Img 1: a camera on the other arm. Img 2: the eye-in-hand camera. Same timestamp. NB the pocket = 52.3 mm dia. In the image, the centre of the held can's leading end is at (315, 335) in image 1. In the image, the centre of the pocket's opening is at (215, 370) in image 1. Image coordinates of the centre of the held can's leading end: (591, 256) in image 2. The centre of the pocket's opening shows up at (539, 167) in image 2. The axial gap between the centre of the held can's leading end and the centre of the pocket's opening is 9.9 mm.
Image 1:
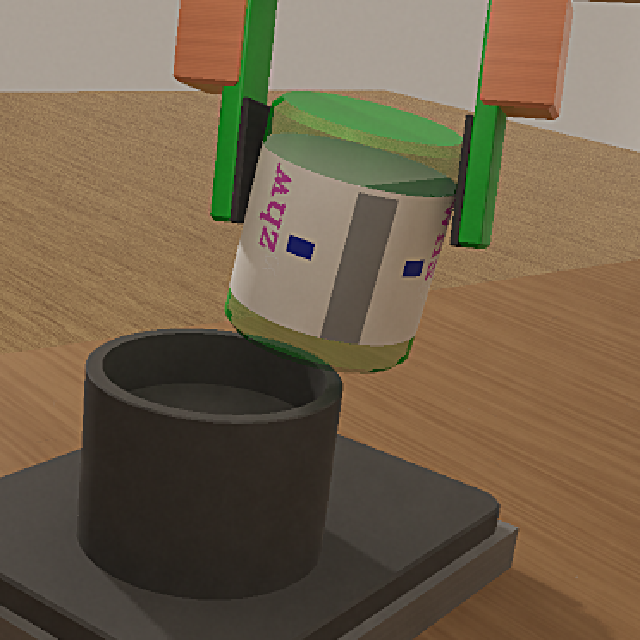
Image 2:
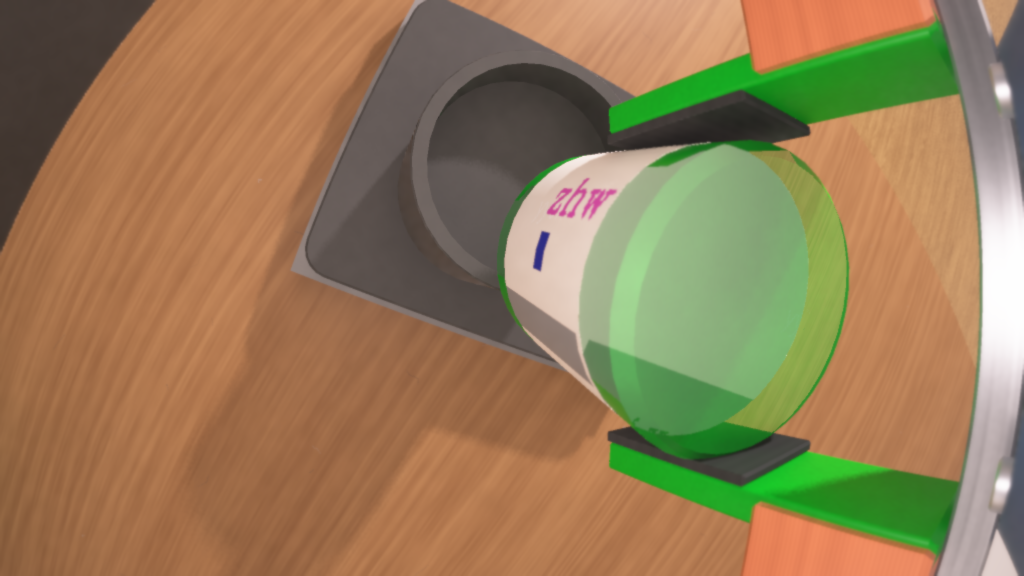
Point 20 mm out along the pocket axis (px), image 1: (222, 288)
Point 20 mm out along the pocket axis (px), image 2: (574, 151)
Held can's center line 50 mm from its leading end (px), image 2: (754, 310)
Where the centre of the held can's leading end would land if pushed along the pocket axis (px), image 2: (573, 256)
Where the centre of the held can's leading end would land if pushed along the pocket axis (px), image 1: (310, 375)
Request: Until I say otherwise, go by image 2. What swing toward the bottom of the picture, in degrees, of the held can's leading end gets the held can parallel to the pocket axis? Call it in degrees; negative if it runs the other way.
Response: 7
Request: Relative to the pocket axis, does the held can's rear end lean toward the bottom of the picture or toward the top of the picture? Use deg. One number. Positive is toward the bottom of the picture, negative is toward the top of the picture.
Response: 7
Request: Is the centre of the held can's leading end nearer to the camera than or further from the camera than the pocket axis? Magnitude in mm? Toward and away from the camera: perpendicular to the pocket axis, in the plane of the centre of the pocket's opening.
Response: Further, 3.6 mm
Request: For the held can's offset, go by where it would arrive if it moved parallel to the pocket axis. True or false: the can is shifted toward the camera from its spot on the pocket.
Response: False
